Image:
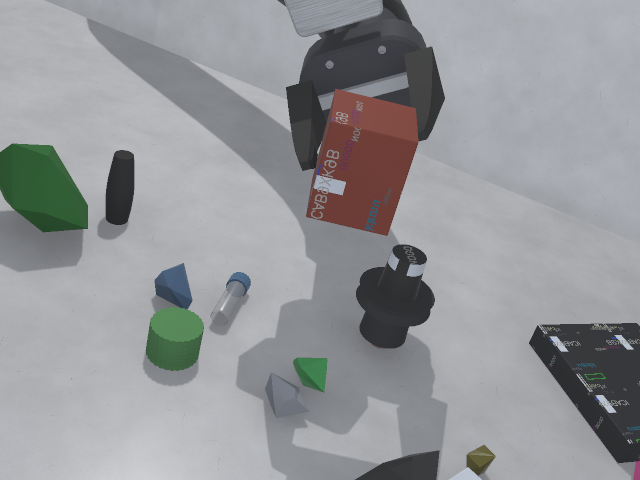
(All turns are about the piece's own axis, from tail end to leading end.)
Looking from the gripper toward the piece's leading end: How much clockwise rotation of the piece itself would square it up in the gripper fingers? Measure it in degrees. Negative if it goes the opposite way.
30.8
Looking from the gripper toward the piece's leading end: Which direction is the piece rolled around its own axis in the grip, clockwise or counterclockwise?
Counterclockwise
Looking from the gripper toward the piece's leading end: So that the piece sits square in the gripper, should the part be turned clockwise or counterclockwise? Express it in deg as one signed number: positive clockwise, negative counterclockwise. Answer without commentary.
30.8
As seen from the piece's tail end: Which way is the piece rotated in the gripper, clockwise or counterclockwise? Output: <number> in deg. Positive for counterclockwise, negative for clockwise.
30.8
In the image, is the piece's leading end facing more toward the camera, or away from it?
Toward
